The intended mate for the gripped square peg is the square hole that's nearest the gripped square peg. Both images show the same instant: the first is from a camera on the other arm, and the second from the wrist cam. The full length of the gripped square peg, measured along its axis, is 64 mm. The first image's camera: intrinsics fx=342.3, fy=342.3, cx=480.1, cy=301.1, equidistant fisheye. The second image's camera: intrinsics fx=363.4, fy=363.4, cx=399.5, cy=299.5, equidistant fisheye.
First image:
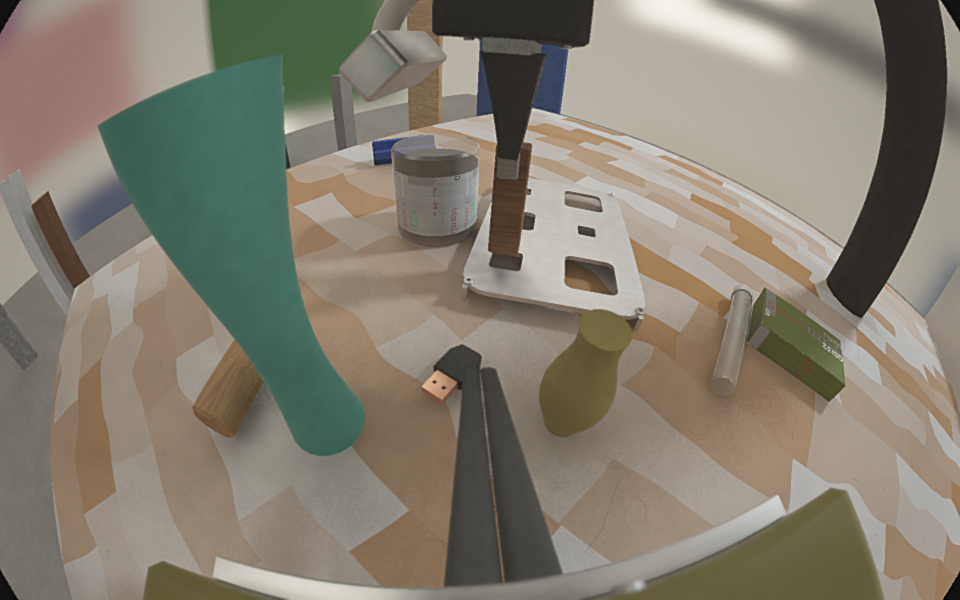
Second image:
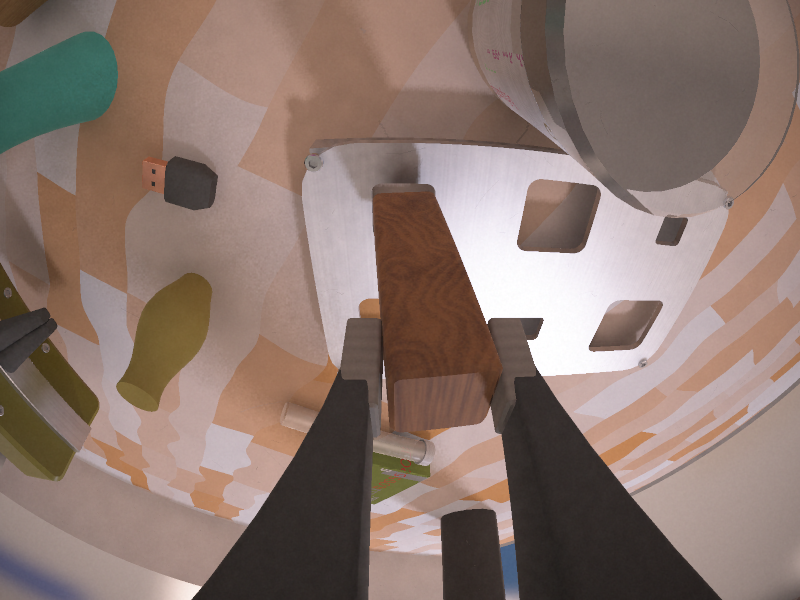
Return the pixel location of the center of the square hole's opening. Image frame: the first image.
[506, 259]
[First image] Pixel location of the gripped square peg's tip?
[504, 247]
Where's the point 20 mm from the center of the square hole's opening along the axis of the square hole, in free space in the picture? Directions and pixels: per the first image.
[509, 232]
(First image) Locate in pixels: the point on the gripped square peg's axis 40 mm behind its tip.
[510, 185]
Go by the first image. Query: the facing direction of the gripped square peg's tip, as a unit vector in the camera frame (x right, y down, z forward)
[-0.06, 0.79, 0.61]
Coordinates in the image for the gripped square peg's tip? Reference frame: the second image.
[403, 218]
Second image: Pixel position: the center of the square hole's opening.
[403, 211]
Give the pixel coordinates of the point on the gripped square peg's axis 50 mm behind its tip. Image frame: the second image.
[430, 342]
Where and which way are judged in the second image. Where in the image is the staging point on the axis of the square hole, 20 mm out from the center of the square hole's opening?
[403, 244]
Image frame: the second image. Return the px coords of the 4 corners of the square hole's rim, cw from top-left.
[371, 183], [436, 184], [432, 238], [373, 238]
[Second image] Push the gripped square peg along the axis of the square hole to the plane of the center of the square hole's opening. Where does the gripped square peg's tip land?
[403, 206]
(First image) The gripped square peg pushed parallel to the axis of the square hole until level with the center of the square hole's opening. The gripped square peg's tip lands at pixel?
[502, 259]
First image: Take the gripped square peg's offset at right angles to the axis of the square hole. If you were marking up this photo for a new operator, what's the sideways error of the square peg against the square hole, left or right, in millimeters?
Left, 2.1 mm
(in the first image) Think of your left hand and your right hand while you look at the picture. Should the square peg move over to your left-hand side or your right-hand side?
It should move over to the right-hand side.
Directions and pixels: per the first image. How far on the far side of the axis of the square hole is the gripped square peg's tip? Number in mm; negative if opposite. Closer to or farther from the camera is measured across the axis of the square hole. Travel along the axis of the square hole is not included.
0.3
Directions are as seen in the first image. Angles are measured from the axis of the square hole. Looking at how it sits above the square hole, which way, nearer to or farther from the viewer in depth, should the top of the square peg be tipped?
Toward the viewer
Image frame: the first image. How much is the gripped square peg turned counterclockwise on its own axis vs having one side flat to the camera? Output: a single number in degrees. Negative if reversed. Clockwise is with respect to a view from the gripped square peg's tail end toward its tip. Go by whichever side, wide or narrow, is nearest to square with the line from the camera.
-4.5
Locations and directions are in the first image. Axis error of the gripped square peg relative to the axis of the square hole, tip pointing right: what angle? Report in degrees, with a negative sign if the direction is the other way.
-0.1
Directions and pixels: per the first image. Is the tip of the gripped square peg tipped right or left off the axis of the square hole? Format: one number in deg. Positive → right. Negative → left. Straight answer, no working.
-0.1
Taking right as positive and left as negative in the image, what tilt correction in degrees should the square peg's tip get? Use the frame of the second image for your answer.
5.4°
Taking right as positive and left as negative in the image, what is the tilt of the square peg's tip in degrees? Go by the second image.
-5.4°
